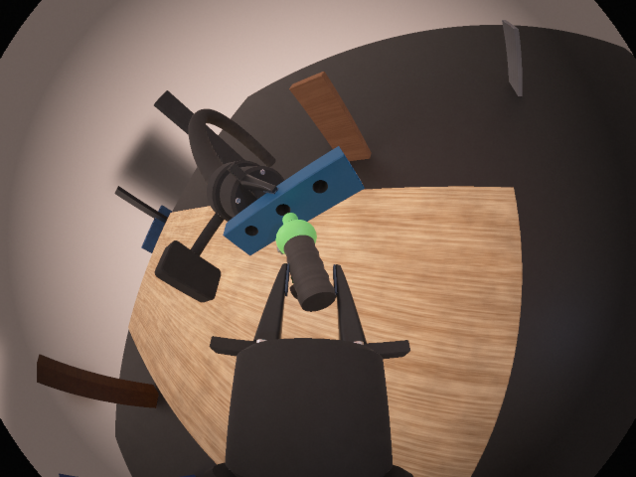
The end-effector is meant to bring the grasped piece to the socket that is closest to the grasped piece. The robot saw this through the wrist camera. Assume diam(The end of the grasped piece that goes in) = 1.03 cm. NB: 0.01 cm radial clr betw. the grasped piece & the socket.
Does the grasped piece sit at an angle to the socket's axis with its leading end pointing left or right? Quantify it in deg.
left, 10.3 degrees

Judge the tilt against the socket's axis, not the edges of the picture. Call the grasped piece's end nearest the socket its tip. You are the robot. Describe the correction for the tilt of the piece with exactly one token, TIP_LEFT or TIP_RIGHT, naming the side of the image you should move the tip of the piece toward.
TIP_RIGHT

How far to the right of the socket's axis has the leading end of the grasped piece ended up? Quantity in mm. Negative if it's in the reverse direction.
+4.4
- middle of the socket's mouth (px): (283, 209)
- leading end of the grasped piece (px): (289, 218)
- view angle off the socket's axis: 36.5 degrees
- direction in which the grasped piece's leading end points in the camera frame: [-0.29, -0.67, 0.69]
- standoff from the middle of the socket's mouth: 10.1 mm
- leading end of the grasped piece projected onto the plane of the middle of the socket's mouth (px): (289, 209)
